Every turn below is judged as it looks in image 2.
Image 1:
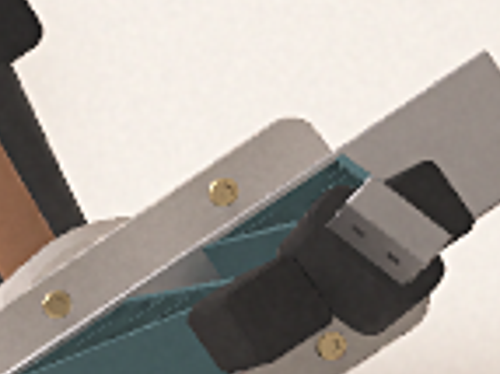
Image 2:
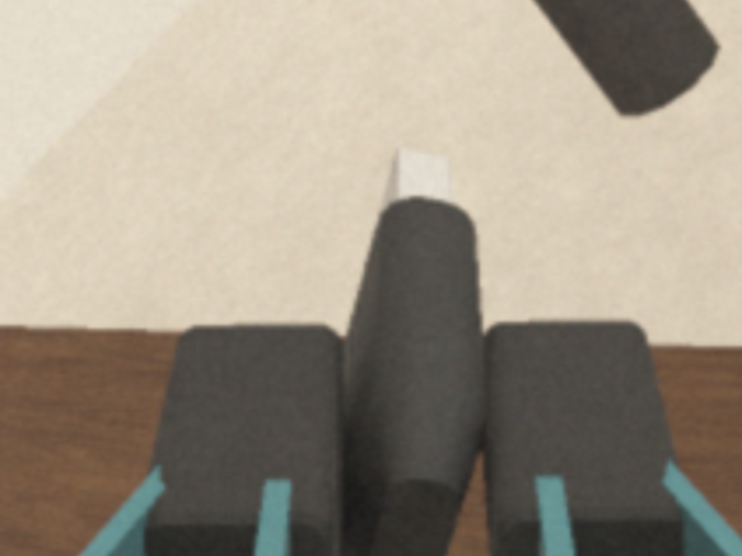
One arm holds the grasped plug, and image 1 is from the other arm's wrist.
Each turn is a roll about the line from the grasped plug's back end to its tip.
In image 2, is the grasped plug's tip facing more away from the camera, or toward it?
away

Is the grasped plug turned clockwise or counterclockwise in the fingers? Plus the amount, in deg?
clockwise, 14°

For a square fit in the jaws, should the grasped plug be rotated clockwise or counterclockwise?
counterclockwise
